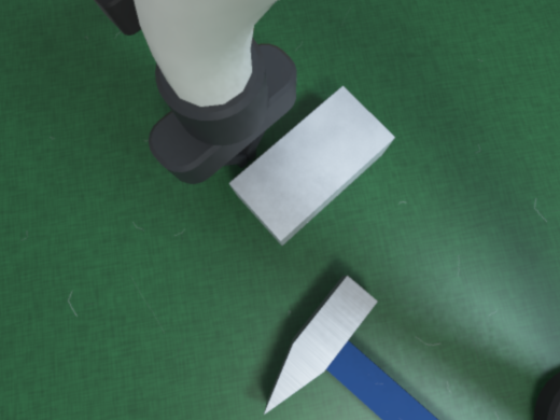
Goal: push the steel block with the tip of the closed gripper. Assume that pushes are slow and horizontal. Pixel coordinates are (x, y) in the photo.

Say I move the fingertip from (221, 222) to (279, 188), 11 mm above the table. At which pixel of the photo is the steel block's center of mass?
(311, 168)

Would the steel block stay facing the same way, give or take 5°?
Yes.
